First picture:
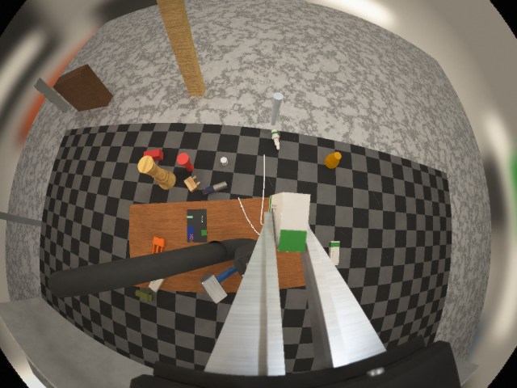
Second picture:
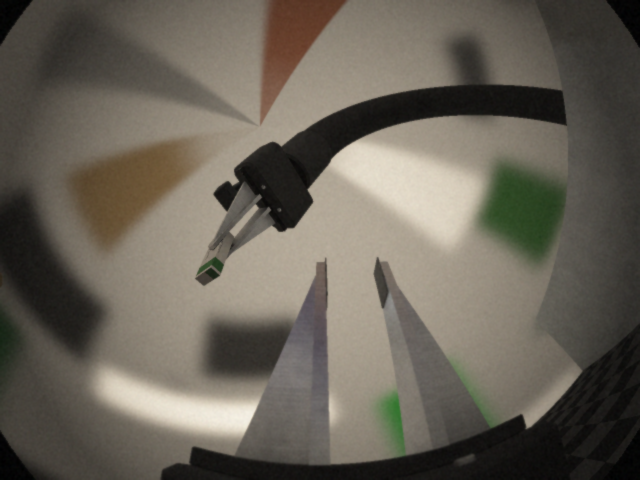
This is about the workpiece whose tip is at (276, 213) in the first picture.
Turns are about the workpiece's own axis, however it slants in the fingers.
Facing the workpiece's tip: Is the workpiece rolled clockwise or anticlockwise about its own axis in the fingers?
Anticlockwise

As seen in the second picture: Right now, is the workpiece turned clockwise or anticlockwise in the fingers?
Anticlockwise

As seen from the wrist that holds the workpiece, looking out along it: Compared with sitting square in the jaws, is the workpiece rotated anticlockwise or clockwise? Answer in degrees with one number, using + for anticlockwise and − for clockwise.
-5

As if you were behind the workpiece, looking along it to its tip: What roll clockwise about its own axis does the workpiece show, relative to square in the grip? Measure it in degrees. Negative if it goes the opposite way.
5
